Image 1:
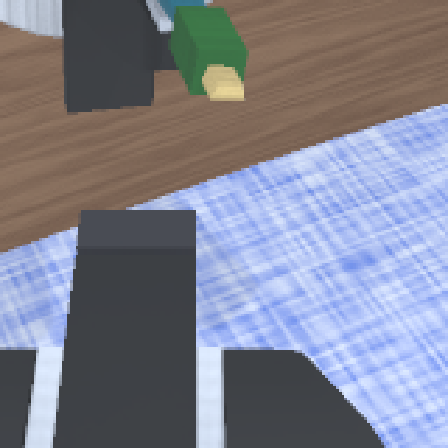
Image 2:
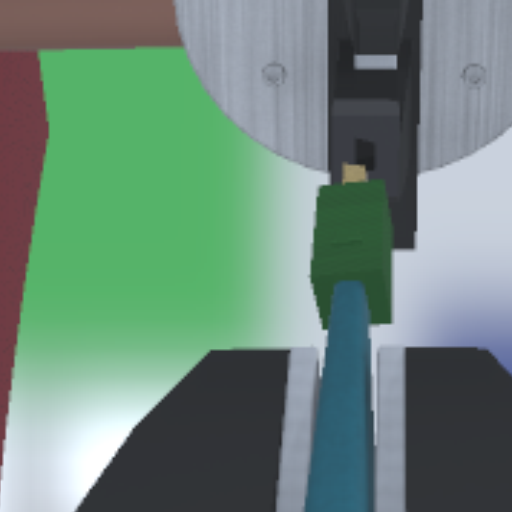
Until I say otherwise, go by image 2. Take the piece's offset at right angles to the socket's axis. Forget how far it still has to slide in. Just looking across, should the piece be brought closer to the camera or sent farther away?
farther away
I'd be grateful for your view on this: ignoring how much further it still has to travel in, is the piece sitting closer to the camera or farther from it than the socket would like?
closer
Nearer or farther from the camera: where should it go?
farther
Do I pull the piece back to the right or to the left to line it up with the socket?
right
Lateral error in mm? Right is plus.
-0.8 mm
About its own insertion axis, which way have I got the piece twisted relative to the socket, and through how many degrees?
Counterclockwise, through 9 degrees.
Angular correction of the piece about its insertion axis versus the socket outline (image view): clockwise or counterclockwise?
clockwise
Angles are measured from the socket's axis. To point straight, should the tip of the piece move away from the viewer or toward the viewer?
away
